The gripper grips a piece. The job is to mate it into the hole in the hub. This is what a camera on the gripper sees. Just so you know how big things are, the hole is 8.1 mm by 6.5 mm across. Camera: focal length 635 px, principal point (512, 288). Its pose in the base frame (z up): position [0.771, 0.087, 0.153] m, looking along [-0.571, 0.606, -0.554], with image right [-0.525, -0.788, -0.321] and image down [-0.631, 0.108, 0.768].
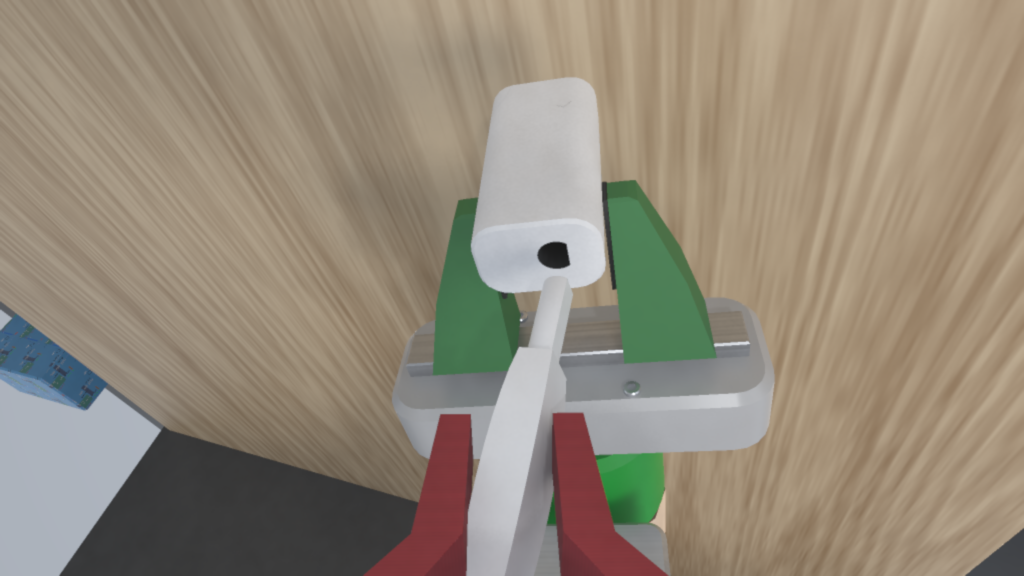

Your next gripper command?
Tilt the piece's back end 10 degrees to the right and 11 degrees nearer to the camera, pivoting on its leading end. Twist it 4 degrees clockwise, as seen from its back end. Move the piece 1.0 mm to the left and 0.9 mm further from the camera. Then guide it straight in.
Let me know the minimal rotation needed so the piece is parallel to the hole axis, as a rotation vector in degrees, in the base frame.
[14, 4, 2]
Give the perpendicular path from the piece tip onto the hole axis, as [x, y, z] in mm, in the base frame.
[-0.3, 1.3, 0.4]
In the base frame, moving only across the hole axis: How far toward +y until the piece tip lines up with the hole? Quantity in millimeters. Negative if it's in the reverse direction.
1.3
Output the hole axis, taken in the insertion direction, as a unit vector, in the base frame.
[0.04, 0.28, -0.96]
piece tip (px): (560, 285)
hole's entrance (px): (556, 255)
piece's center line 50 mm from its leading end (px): (504, 538)
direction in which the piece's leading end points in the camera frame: [0.22, -0.83, 0.51]
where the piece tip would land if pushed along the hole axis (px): (561, 252)
